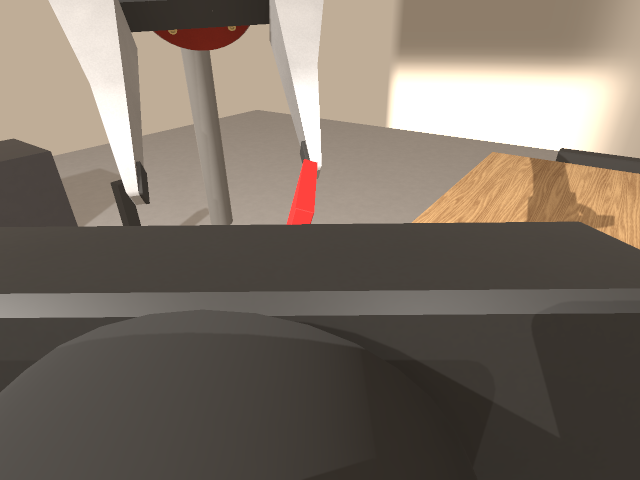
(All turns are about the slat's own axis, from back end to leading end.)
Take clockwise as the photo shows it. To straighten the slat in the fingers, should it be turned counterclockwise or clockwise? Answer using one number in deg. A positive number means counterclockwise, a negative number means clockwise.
17
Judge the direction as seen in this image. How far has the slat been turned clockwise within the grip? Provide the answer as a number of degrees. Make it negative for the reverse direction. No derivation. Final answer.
17
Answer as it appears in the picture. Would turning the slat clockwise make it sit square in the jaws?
No
